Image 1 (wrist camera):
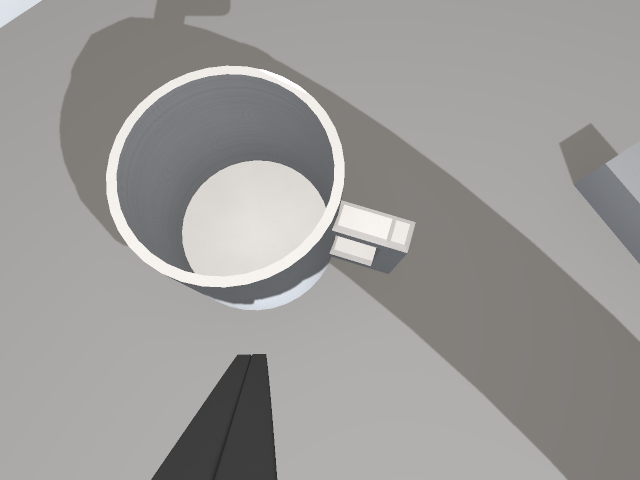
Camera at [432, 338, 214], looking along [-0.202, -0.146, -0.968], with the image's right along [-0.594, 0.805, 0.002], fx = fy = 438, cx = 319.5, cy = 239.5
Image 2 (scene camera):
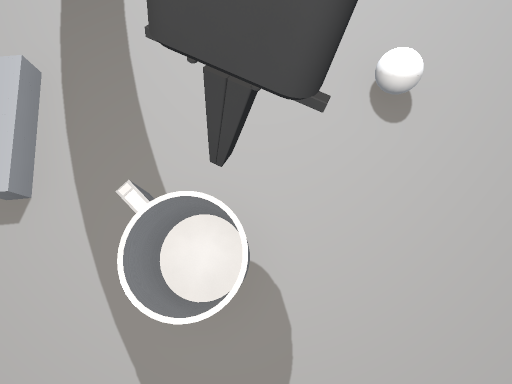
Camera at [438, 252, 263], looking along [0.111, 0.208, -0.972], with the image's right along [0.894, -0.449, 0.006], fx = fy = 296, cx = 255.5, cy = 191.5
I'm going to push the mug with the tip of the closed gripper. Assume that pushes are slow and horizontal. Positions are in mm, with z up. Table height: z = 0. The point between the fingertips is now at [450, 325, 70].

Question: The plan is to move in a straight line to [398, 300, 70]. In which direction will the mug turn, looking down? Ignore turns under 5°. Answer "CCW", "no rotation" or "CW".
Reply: CCW

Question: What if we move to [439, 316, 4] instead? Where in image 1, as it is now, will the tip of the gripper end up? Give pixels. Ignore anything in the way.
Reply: [272, 338]

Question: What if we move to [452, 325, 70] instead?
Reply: [248, 382]
